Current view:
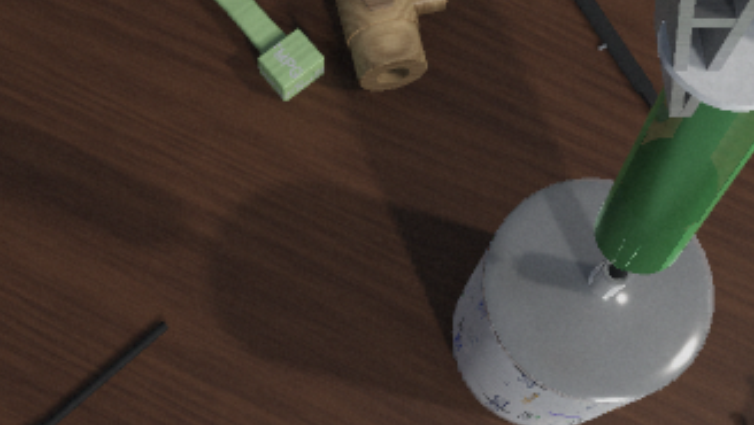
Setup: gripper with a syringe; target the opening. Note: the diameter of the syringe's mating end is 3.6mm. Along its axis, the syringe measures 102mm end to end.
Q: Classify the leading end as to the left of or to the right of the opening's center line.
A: Left
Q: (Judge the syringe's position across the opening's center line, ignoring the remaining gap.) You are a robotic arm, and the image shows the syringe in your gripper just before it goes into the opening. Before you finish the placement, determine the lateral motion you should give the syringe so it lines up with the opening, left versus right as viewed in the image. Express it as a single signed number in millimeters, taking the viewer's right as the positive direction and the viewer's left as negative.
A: +1 mm
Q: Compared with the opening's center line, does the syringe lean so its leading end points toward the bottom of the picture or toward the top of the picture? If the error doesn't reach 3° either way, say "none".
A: Down
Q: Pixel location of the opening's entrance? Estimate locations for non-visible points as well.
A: [618, 269]
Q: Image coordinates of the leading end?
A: [620, 263]
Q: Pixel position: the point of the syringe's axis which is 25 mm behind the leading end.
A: [652, 210]
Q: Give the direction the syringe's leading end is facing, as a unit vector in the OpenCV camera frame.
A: [0.00, 0.44, 0.90]
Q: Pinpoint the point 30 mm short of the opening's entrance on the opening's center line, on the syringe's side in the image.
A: [658, 233]
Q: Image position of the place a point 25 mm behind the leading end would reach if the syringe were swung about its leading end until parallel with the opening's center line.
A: [654, 232]
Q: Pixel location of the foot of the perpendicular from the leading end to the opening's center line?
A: [625, 262]
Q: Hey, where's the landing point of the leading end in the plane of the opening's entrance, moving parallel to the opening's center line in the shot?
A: [612, 270]
